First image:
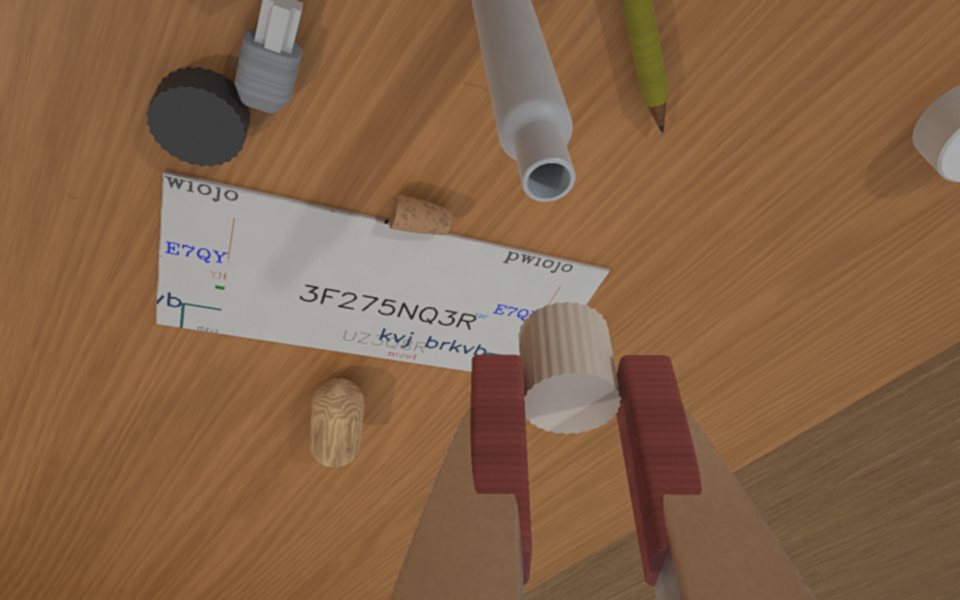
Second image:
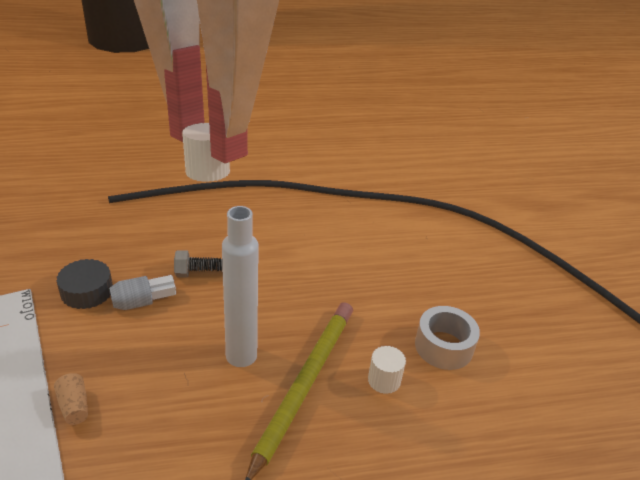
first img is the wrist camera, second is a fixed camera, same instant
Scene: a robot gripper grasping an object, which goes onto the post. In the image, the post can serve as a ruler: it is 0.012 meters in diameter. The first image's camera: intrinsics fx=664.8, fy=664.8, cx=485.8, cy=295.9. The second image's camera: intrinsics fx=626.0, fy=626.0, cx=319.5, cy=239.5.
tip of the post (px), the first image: (548, 181)
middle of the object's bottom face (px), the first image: (563, 334)
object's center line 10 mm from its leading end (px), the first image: (567, 370)
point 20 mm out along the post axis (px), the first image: (565, 241)
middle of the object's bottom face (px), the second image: (207, 171)
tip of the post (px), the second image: (239, 213)
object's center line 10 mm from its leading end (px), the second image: (206, 150)
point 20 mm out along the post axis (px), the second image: (239, 178)
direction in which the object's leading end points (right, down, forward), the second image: [-0.04, 0.84, 0.53]
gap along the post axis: 30.2 mm
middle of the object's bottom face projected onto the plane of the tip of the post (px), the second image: (210, 226)
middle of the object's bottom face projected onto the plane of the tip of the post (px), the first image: (540, 238)

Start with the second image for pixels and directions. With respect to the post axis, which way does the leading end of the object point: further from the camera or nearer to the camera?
nearer

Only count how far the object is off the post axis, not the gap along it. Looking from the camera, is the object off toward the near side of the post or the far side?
Near side

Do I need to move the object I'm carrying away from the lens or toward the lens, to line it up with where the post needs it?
I need to move it away from the lens.
